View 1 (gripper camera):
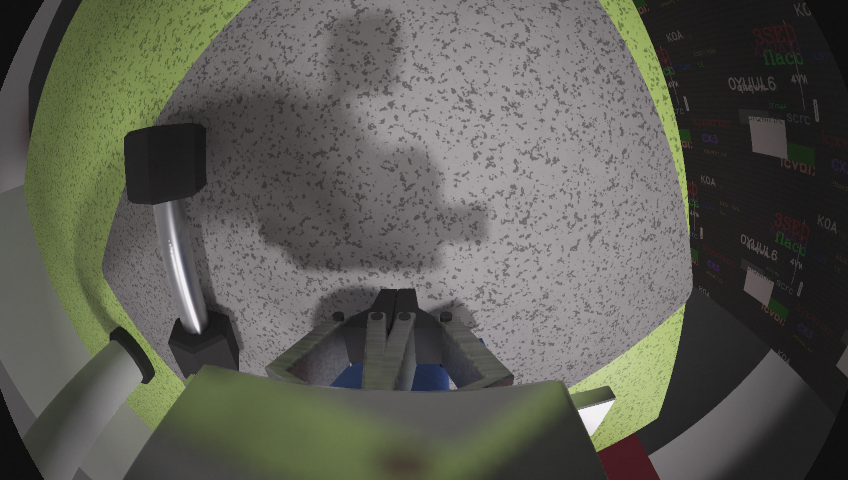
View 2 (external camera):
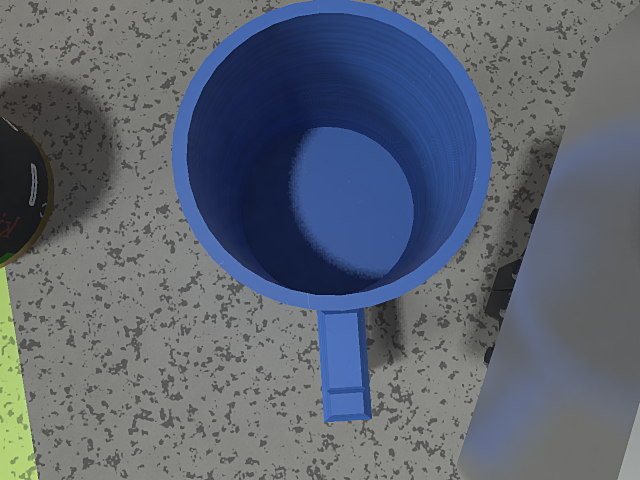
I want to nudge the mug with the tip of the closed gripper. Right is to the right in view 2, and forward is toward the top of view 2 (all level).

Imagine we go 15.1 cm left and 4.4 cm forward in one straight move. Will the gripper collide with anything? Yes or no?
Yes
